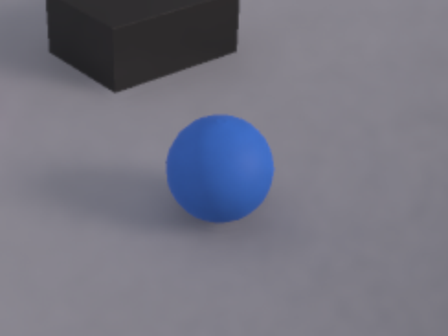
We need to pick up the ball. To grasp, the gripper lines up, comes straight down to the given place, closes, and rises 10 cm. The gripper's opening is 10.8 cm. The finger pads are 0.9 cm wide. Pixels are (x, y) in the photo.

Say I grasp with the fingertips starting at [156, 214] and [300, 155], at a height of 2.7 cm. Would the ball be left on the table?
No
